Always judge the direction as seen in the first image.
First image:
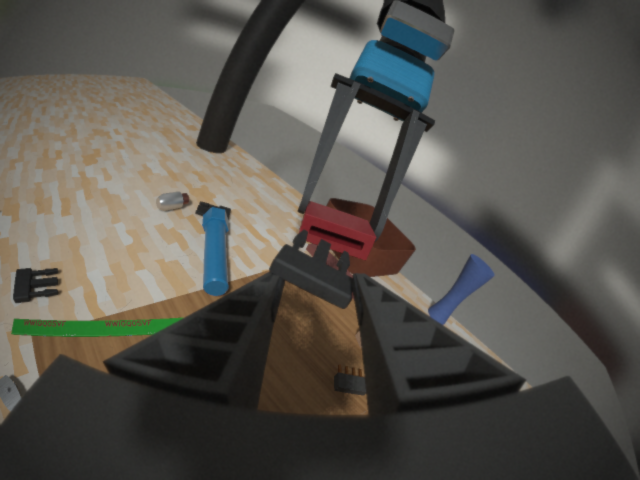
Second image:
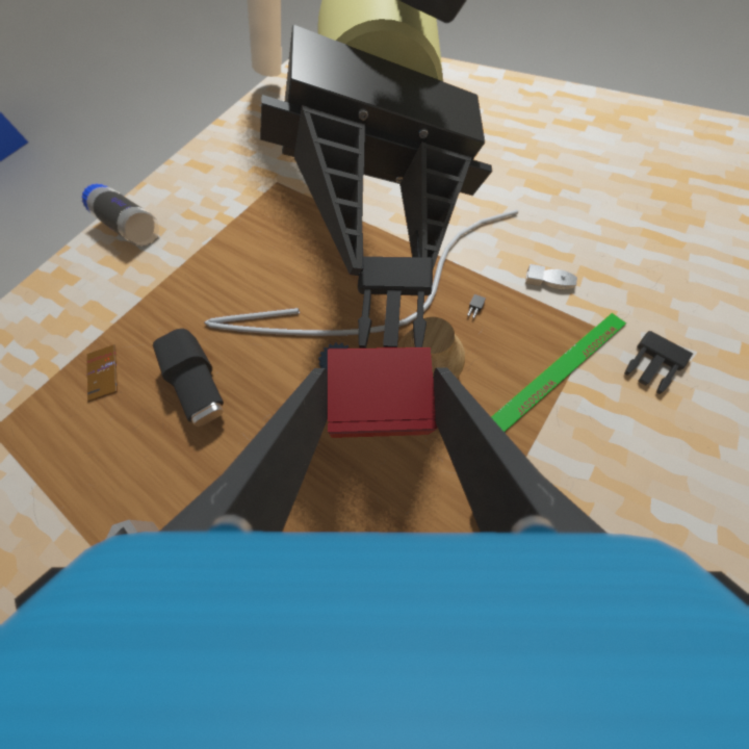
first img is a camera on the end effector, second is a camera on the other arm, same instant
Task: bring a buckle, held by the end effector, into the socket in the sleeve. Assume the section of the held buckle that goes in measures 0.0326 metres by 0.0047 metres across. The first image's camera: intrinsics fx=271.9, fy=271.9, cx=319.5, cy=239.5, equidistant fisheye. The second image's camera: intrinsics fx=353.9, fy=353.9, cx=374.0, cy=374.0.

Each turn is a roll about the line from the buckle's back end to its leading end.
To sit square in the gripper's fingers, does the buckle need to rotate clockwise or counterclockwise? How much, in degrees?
Counterclockwise, 24 degrees

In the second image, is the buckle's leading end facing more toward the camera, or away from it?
Toward
